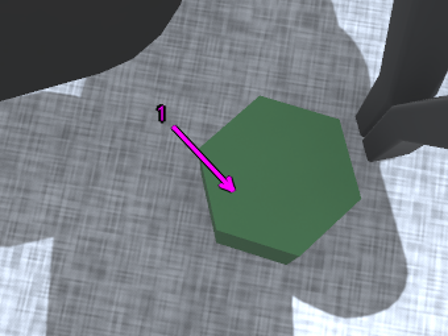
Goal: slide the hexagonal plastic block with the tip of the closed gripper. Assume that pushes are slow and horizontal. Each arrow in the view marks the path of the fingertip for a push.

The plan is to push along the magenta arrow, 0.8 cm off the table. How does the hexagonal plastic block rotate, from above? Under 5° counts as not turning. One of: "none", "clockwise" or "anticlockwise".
anticlockwise
